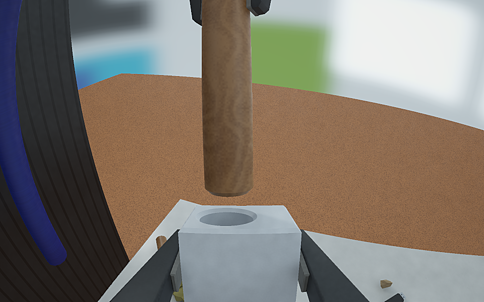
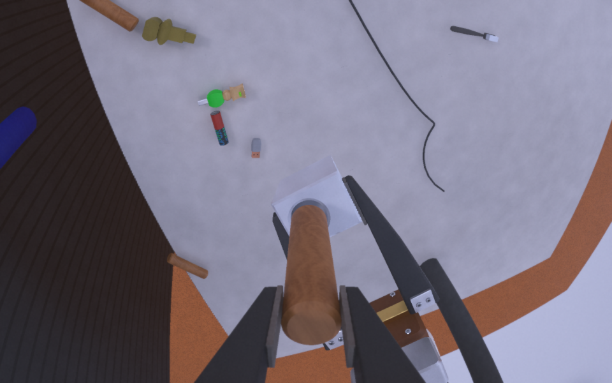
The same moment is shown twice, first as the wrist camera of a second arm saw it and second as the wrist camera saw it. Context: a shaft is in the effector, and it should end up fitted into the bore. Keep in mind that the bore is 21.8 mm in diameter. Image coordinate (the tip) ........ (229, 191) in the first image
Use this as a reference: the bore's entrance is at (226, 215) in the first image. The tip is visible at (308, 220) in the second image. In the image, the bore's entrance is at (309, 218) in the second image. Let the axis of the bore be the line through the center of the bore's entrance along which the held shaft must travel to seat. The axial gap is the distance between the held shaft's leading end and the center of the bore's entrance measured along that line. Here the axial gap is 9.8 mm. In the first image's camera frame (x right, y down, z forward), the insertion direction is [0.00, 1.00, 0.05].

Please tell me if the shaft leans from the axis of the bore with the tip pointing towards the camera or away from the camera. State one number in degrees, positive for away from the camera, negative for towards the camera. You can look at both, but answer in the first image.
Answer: 4

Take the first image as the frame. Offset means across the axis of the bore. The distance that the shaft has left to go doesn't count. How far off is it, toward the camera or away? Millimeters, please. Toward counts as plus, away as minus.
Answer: -2.3 mm

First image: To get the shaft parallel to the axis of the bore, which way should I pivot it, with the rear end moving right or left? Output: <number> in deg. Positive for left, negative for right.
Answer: -1
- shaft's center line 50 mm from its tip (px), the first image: (226, 66)
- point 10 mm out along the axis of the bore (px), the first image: (226, 191)
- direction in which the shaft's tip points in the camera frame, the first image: [0.02, 0.99, 0.12]
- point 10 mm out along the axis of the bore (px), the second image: (309, 224)
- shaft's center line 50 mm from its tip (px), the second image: (310, 268)
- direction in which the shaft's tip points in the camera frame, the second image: [0.00, -0.32, 0.95]
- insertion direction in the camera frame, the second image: [0.02, -0.25, 0.97]
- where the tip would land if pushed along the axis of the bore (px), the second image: (309, 214)
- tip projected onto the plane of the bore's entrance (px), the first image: (229, 214)

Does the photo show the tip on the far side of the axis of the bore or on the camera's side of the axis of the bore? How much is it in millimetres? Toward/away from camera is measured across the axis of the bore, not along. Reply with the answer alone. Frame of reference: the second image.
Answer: camera's side, 2.6 mm

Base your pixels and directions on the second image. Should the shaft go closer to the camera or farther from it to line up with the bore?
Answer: Farther
